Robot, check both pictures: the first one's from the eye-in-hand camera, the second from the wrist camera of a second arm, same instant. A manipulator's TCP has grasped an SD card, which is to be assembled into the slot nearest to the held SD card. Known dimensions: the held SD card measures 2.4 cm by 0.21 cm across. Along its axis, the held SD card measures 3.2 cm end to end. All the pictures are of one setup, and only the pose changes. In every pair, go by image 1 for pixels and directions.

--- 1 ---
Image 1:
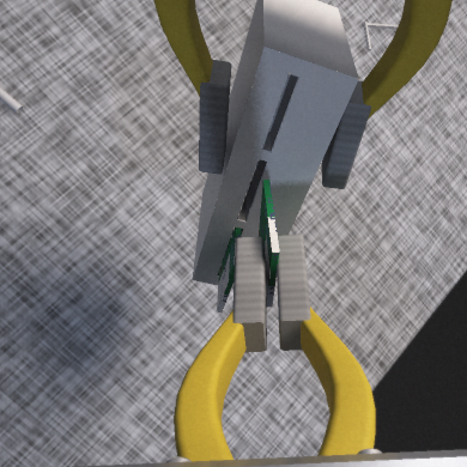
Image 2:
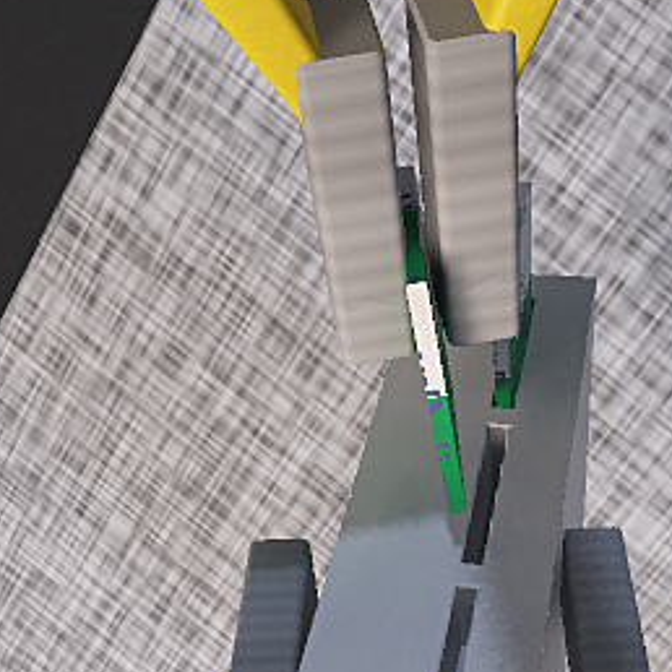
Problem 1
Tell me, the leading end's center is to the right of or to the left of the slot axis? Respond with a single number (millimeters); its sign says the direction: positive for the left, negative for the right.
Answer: -3.9

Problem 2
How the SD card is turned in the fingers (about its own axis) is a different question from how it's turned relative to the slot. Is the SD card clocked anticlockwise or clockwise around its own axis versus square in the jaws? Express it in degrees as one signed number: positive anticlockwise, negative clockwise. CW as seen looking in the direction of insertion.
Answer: -7

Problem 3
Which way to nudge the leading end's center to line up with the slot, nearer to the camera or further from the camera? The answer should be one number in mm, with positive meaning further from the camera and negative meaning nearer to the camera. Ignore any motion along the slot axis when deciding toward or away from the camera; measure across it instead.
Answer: -2.0

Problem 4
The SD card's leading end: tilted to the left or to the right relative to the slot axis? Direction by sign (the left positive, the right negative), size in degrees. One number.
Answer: 4

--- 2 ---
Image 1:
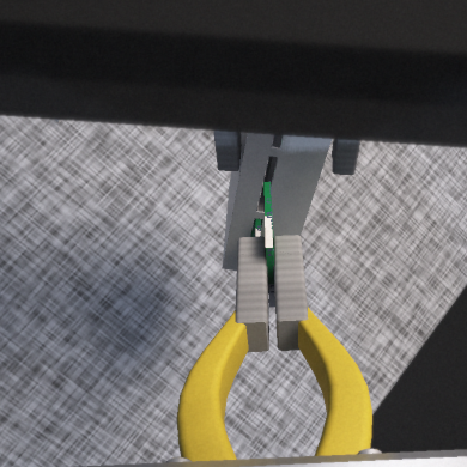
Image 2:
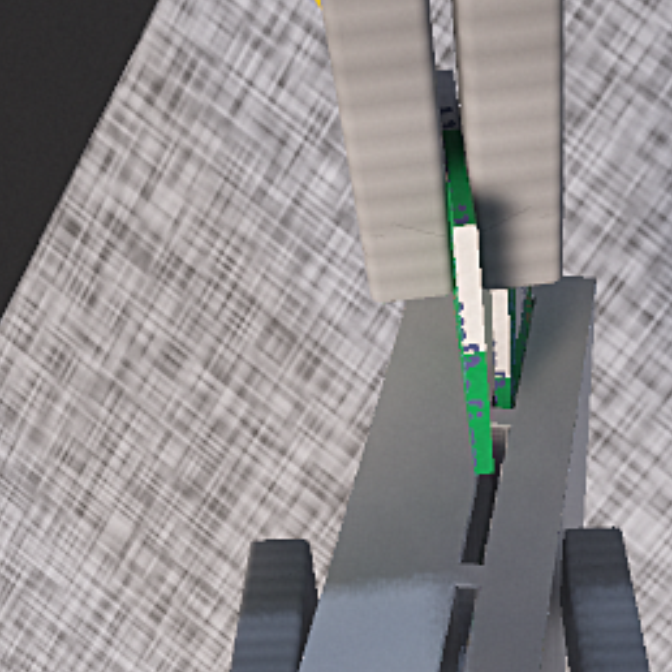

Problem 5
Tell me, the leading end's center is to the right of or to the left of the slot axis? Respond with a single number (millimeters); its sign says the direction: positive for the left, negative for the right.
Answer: -0.9

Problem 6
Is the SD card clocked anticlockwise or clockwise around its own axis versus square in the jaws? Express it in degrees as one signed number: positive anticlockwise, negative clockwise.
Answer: 0

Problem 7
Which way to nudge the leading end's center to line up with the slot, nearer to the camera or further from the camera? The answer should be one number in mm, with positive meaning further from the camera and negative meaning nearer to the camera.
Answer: 4.8

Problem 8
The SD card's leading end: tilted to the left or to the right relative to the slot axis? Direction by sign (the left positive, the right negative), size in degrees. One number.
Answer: 1

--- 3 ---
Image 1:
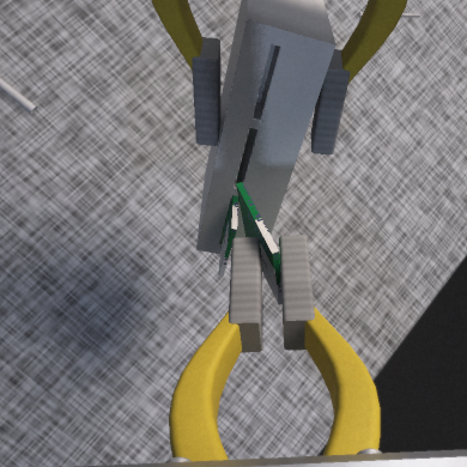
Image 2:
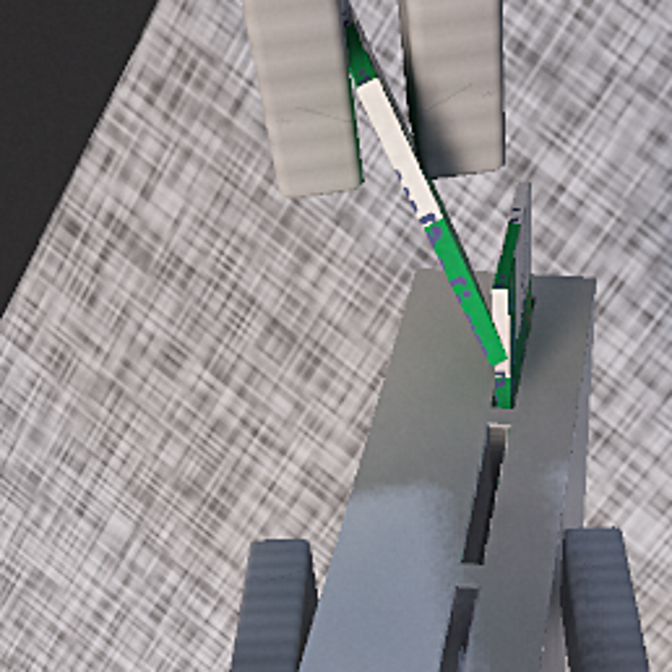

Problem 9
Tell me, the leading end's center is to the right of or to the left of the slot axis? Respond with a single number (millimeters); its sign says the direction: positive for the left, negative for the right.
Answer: 0.1

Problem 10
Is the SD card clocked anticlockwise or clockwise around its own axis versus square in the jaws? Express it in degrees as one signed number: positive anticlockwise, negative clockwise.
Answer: 3

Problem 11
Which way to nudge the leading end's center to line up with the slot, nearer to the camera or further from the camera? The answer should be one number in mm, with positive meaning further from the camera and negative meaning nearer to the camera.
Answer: -2.1

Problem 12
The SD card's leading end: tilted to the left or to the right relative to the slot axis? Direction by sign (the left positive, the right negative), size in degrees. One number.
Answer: 19
